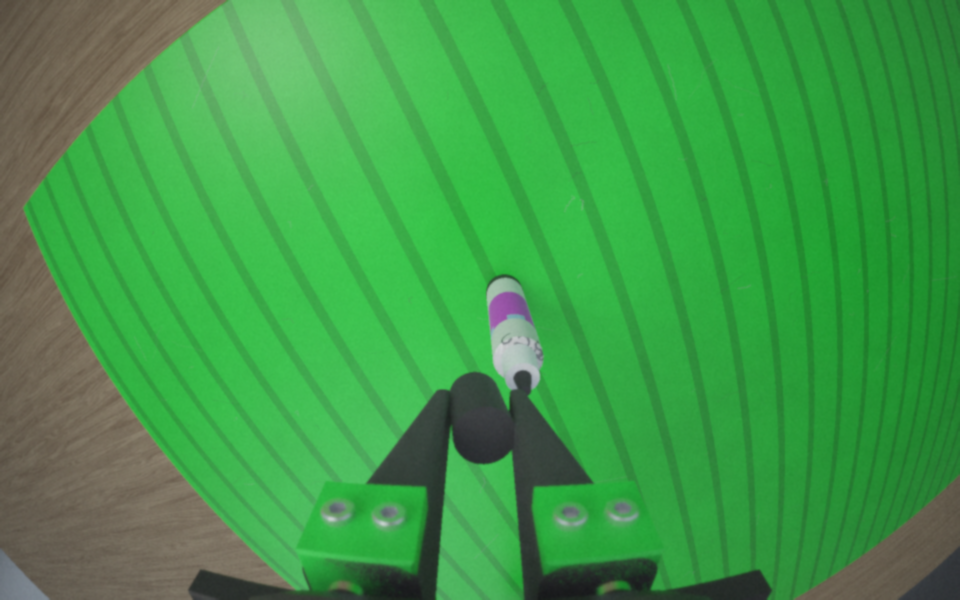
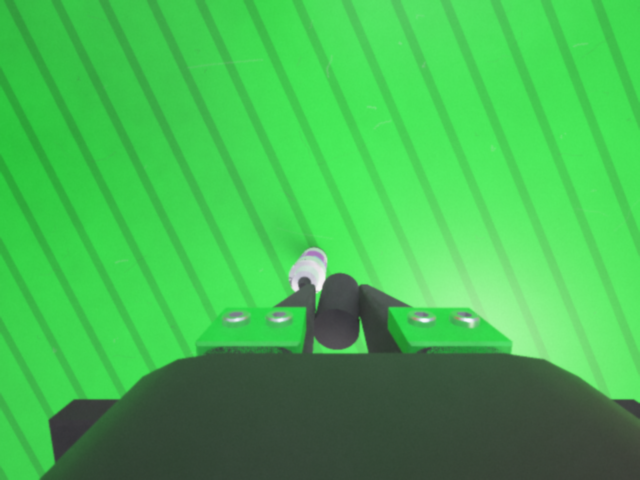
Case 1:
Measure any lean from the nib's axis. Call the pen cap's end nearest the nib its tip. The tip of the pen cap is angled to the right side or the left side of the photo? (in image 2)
It is angled to the right side.

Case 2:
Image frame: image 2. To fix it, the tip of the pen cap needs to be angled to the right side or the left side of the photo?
It needs to be angled to the left side.

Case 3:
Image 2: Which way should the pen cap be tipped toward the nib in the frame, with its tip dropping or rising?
dropping

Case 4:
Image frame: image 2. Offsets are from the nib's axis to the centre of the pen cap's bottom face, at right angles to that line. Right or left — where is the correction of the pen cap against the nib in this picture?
Left

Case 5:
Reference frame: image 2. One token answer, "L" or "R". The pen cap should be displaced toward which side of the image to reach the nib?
L
